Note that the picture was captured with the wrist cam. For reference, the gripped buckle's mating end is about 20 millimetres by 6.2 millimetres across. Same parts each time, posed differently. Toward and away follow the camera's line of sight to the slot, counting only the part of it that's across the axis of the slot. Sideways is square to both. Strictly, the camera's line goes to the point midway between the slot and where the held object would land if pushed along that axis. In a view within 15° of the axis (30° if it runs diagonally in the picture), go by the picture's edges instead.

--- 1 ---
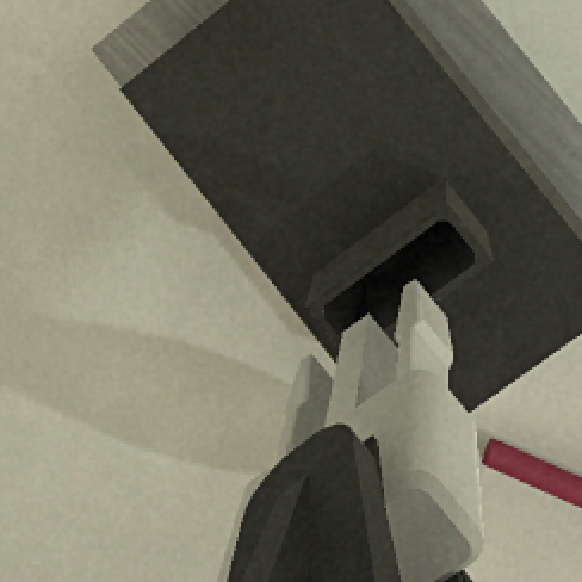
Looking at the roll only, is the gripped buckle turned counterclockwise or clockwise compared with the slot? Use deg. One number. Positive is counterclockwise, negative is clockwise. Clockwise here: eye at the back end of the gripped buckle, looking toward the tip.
0

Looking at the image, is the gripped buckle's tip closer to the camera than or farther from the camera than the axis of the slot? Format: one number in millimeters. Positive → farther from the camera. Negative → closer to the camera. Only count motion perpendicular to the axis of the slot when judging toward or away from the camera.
+3.0

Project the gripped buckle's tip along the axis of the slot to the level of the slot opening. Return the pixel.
(375, 305)

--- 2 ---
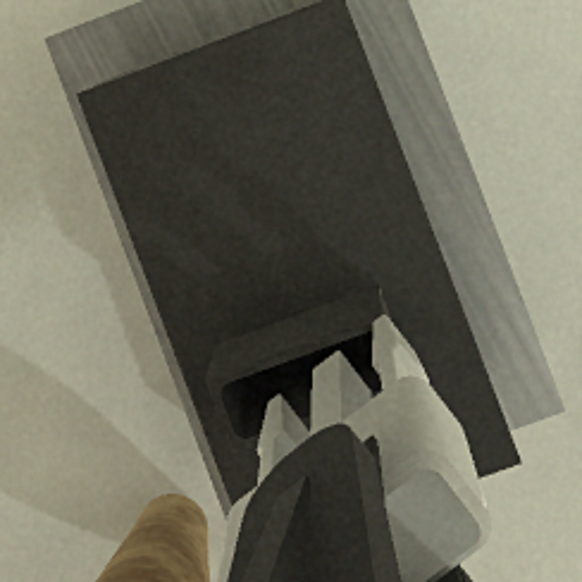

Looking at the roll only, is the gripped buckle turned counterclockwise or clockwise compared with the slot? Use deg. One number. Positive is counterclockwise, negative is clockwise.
+17

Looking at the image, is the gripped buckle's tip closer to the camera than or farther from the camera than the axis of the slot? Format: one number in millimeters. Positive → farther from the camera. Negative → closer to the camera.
-1.7

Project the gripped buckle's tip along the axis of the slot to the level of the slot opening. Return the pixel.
(341, 372)

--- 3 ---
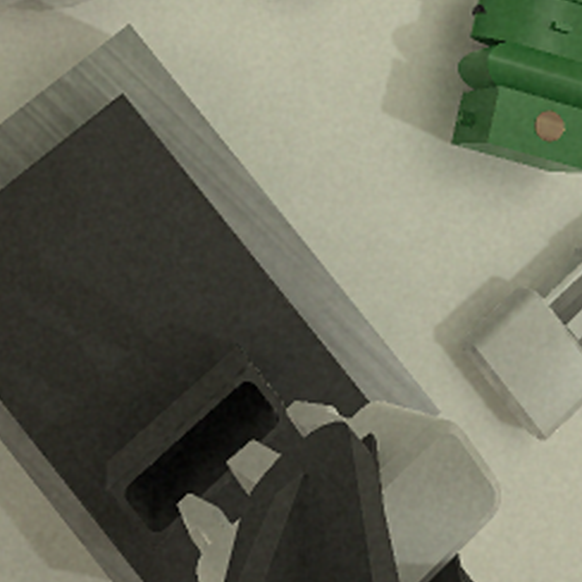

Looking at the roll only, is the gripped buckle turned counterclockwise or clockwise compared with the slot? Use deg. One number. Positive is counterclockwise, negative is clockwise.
-4

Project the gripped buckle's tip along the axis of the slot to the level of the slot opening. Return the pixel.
(240, 444)

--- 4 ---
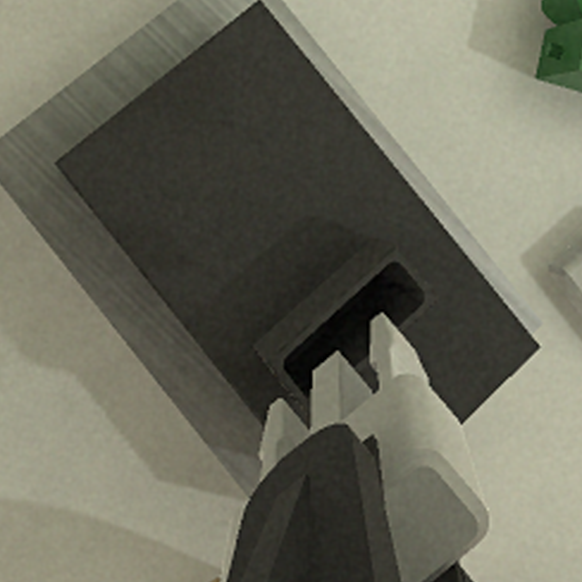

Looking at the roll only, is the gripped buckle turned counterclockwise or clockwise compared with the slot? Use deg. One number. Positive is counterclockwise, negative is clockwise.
+2

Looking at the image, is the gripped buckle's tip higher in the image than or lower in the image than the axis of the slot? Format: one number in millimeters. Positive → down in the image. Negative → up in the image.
+3.5

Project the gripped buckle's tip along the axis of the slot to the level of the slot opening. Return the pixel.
(318, 358)

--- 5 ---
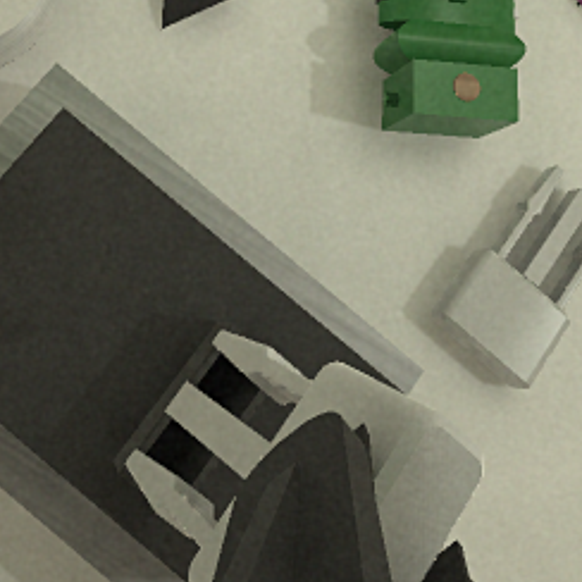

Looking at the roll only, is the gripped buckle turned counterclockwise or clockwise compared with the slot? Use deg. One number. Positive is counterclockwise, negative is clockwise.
+1

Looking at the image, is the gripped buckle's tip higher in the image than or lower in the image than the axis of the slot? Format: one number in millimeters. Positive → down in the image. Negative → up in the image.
-2.7

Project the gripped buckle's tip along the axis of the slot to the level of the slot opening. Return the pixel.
(175, 398)
